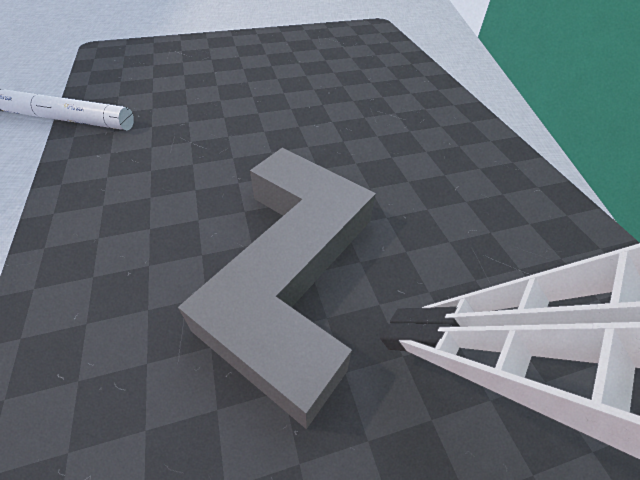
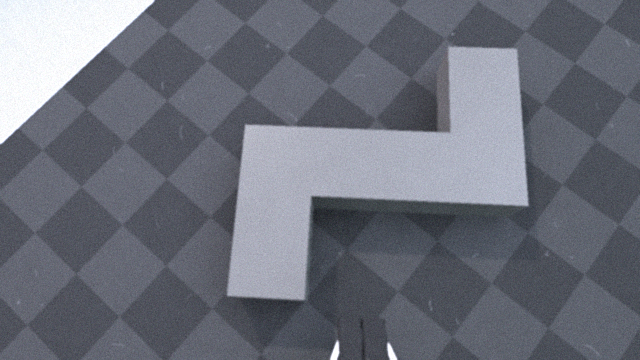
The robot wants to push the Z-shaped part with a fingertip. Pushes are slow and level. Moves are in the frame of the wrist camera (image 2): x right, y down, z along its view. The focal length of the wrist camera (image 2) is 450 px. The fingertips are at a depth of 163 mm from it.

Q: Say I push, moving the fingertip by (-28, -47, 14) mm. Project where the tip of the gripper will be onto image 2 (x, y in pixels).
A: (287, 194)

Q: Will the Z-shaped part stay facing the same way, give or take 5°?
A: No
